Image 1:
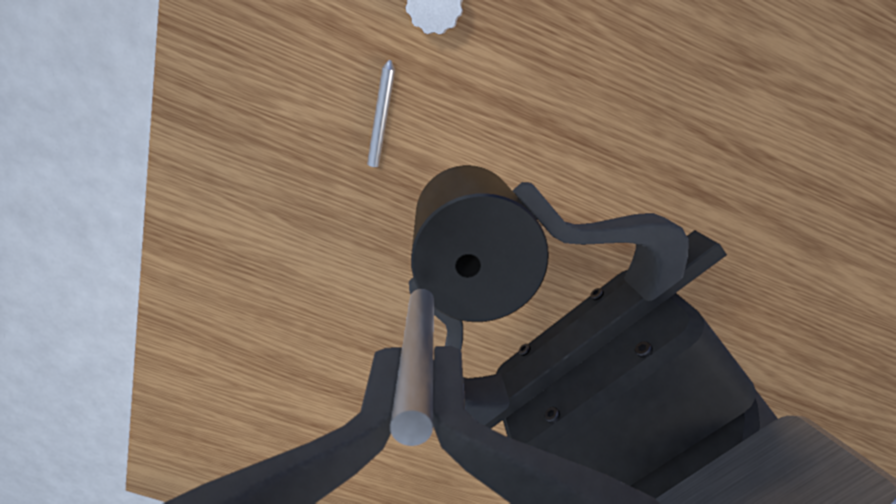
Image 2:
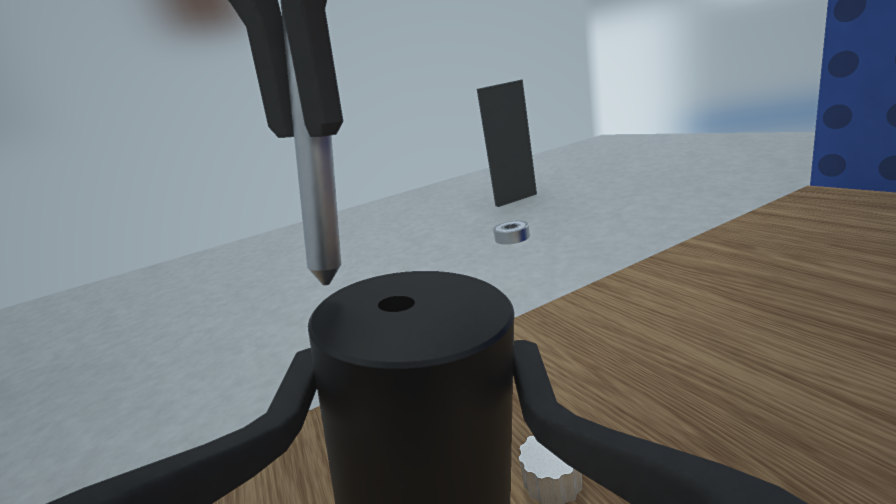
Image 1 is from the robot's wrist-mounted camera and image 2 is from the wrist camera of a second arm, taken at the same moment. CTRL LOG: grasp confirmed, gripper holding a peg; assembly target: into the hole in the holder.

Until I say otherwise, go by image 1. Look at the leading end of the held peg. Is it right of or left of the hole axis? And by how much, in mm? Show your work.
Tip at (422, 294), hole at (467, 265)
Gap along the axis ≈ 3.0 mm
Pushed straight in, it lands at (422, 289)
Its miss has a component of 47.6 px left
Scale that way ≈ 3.73 px/mm
Offset = 47.6 / 3.73 = 12.8 mm
Final answer: left, 12.8 mm

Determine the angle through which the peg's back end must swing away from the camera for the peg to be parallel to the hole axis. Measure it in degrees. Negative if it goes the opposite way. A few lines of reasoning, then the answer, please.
Tip at (422, 294)
50 mm back along its center line: (412, 421)
If it were straight, that would be at (418, 437)
The difference has a component of 15.7 px toward the camera
At about 5.2 px/mm, that's 15.7 / 5.2 = 3.0 mm
Its back end leans asin(3.0 / 50) = 3° that way, so its tip points away from the camera
Final answer: 3

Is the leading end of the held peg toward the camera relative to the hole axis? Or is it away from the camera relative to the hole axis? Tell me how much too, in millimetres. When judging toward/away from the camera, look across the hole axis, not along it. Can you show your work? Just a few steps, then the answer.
Image 1: tip at (422, 294), hole at (467, 265)
Image 2: tip at (326, 284), hole at (396, 303)
Let g be the gap along the axis, d the offset away from image 1's camera, and s the offset to the right in image 1
s ≈ -12.8 mm
In image 1 it looks 4.7 mm out along the axis: 0.39 g + 0.91 d + 0.13 s = 4.7
In image 2 it looks 4.9 mm out along the axis: 0.9 g - 0.3 d - 0.3 s = 4.9
Solving: g = 3.1 mm, d = 5.7 mm
Final answer: away, 5.7 mm
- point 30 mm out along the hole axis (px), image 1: (481, 322)
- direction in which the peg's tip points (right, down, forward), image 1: [-0.03, -0.29, 0.96]
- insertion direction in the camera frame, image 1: [-0.04, -0.35, 0.94]
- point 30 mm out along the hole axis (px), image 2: (383, 137)
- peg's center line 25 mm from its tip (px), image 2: (314, 150)
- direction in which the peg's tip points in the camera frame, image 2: [0.01, 0.96, 0.27]
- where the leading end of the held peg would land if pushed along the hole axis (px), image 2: (328, 298)

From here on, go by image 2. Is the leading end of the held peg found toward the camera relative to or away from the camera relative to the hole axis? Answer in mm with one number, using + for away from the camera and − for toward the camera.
6.2

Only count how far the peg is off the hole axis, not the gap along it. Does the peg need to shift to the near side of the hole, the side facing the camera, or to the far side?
near
